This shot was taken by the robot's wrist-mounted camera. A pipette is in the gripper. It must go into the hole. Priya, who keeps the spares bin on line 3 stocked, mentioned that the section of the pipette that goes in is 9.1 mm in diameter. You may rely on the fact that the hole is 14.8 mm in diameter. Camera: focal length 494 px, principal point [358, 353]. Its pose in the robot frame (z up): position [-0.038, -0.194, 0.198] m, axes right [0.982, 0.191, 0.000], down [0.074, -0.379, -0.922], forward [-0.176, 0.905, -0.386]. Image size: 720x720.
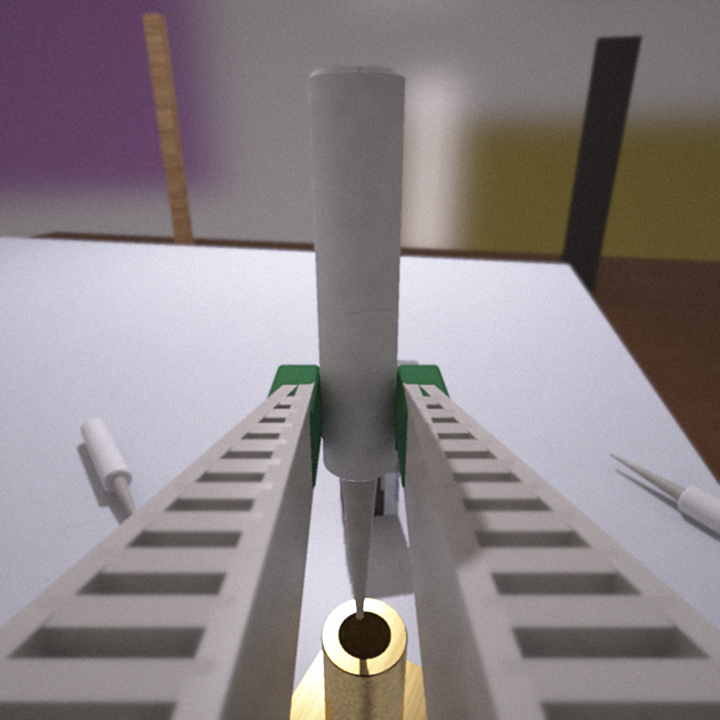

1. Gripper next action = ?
It's lined up and straight, so guide it straight in.
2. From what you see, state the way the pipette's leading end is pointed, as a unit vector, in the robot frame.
[0.00, 0.01, -1.00]
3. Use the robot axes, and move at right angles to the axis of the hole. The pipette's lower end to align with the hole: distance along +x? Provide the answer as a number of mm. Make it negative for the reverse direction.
1.3
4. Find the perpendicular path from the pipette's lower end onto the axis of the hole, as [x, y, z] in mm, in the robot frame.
[1.3, -0.1, 0.0]
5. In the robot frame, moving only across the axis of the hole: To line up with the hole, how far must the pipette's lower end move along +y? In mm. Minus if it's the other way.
-0.1
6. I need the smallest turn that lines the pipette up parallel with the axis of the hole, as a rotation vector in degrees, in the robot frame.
[0, 0, 0]
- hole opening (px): [364, 633]
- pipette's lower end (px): [359, 616]
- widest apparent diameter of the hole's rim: 54 px
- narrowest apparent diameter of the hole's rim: 49 px
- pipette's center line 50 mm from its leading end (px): [358, 460]
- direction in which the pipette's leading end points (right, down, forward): [0.01, 0.92, 0.39]
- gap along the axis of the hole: 6.2 mm
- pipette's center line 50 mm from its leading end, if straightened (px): [360, 460]
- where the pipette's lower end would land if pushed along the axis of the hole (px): [359, 632]
